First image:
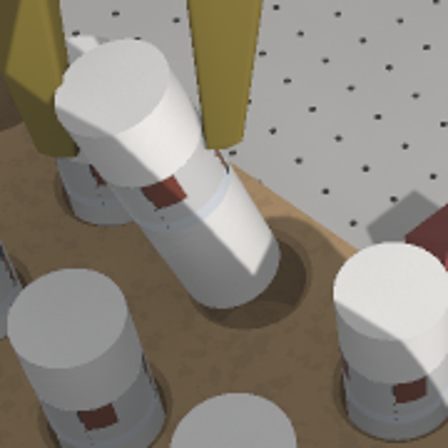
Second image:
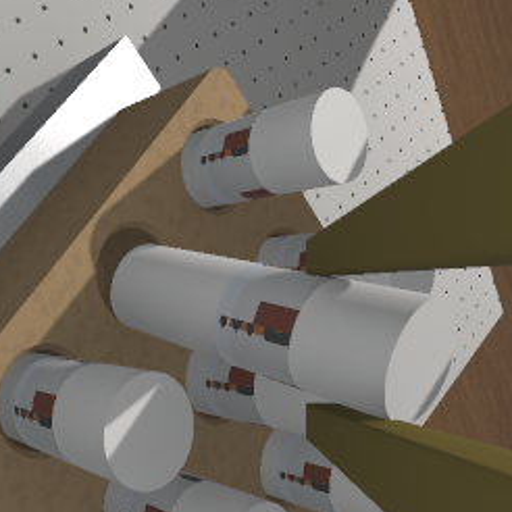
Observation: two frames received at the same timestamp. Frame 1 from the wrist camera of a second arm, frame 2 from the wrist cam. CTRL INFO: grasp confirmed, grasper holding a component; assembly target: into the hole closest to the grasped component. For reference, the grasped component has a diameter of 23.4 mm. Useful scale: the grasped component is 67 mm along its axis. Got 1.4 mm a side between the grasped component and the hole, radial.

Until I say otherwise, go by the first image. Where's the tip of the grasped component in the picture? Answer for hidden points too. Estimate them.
x=232, y=265

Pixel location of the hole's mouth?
x=249, y=276

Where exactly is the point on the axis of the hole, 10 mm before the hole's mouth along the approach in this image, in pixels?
x=243, y=251

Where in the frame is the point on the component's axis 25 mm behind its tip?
x=193, y=207

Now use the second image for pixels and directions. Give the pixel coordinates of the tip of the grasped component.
x=140, y=285

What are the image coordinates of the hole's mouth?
x=138, y=273

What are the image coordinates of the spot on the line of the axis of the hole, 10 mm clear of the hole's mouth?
x=165, y=271

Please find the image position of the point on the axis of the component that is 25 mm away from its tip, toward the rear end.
x=217, y=306

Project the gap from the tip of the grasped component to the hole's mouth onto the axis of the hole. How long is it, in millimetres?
2.5 mm

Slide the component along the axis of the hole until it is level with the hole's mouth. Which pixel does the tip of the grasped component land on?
x=134, y=286

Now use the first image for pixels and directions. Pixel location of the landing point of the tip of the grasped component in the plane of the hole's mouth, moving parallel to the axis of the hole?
x=234, y=272

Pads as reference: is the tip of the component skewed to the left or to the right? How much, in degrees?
13° right

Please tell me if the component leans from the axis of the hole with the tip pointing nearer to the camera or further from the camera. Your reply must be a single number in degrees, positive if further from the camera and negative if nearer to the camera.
0

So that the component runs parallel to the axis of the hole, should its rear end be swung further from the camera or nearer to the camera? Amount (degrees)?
0°

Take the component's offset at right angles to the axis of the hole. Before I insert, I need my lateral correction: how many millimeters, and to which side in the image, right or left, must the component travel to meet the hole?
3.2 mm, right

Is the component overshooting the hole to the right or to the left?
left

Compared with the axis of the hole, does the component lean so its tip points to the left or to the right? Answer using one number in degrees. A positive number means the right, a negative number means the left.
+13
